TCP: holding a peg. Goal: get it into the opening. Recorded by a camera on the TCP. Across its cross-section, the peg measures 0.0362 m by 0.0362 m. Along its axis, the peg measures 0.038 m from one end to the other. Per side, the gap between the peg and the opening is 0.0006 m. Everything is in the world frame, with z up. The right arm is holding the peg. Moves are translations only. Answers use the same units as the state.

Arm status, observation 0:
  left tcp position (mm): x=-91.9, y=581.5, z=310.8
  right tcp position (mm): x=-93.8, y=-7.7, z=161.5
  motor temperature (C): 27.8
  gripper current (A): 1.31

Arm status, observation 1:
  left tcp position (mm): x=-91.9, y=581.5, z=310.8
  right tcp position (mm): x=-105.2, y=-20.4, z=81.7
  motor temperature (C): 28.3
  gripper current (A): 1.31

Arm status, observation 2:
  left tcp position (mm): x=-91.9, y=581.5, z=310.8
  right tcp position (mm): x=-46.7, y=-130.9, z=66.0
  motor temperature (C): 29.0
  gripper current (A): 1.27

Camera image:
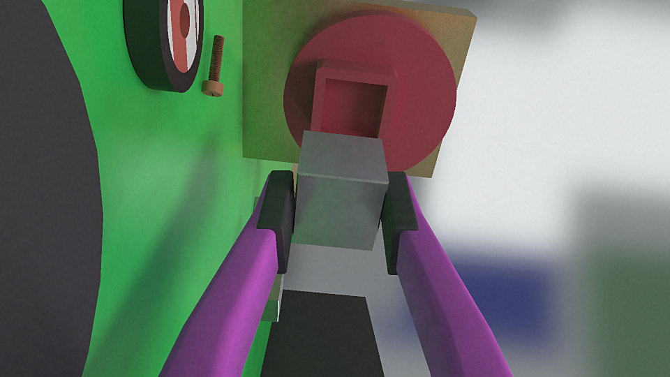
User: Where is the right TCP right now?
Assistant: x=-46.7, y=-130.9, z=66.0
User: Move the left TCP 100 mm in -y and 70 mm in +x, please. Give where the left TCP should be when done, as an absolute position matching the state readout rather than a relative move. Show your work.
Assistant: Now at x=-91.9, y=581.5, z=310.8
Move by x=70.0, y=-100.0, z=0.0
x: -91.9 + 70.0 = -21.9
y: 581.5 - 100.0 = 481.5
z: 310.8 + 0.0 = 310.8
Answer: x=-21.9, y=481.5, z=310.8
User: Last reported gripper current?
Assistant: 1.27 A
